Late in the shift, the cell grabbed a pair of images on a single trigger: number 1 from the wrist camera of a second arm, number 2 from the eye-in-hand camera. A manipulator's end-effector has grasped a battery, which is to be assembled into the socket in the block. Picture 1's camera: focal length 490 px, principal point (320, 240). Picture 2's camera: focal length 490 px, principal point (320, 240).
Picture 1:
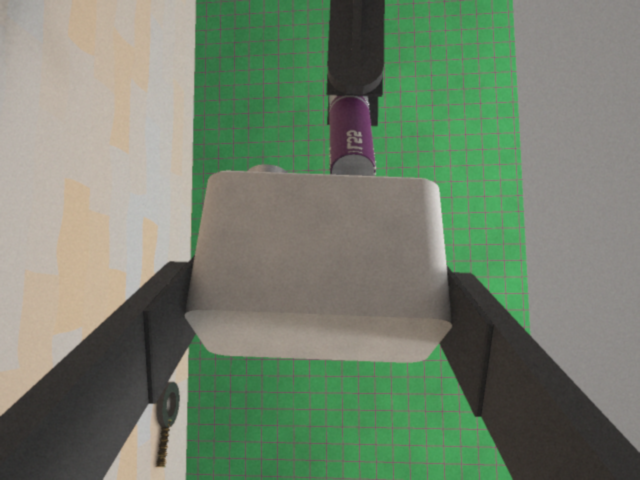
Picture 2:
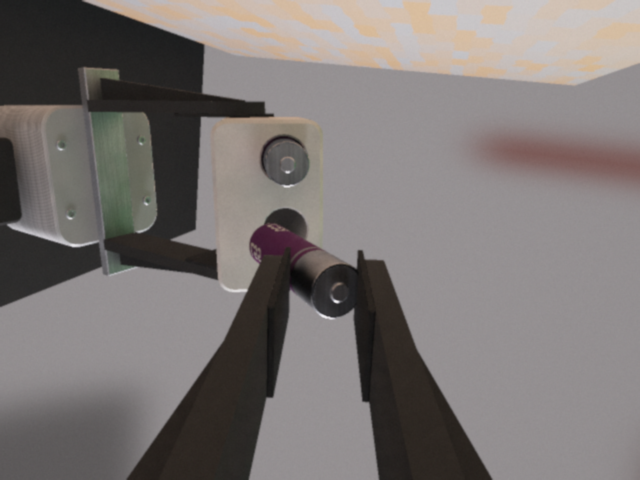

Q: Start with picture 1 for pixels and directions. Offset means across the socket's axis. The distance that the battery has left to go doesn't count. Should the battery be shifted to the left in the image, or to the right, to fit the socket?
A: It should be shifted to the left.

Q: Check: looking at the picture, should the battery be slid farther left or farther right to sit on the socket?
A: Farther left

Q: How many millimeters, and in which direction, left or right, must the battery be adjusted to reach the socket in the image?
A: 1.7 mm, left

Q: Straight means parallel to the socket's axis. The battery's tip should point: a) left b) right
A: a

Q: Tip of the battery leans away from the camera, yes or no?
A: No

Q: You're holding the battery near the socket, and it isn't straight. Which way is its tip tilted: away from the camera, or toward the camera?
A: toward

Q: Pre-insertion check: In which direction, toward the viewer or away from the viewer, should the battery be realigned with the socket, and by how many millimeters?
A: Away from the viewer, 6.2 mm
